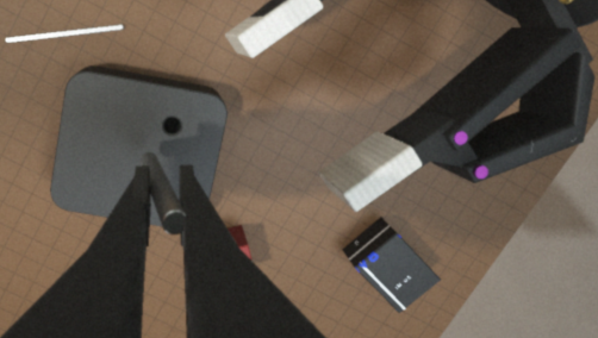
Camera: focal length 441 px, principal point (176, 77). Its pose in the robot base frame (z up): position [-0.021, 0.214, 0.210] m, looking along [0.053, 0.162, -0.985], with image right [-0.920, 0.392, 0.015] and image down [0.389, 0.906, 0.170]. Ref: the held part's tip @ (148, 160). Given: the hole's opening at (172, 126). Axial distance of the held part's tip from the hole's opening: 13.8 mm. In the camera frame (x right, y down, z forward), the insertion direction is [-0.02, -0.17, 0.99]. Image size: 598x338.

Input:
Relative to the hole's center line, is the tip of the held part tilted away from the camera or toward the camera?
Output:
Away
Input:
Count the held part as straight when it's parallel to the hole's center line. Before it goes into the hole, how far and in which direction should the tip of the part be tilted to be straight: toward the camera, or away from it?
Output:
3.8° toward the camera
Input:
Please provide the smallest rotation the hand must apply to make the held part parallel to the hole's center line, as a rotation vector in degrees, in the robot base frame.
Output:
[1, 10, 0]
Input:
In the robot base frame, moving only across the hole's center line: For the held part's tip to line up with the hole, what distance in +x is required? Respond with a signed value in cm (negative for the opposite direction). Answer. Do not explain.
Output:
-1.4
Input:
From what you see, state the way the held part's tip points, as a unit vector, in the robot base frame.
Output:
[0.18, -0.02, -0.98]
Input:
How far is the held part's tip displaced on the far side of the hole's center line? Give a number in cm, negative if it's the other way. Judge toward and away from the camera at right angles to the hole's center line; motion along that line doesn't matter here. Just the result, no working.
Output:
1.3
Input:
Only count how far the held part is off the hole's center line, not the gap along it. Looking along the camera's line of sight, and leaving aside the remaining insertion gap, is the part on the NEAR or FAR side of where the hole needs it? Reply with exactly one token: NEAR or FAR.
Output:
FAR
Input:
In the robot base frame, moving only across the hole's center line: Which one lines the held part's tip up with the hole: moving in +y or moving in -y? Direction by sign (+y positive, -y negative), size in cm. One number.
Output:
-0.7
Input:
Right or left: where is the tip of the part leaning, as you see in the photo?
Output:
left
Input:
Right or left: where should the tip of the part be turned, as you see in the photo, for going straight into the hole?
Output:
right
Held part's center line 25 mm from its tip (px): (156, 179)
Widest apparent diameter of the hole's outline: 18 px
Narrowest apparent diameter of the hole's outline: 17 px
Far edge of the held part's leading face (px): (148, 168)
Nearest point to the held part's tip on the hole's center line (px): (172, 134)
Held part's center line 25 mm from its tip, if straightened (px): (145, 183)
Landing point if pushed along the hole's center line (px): (150, 150)
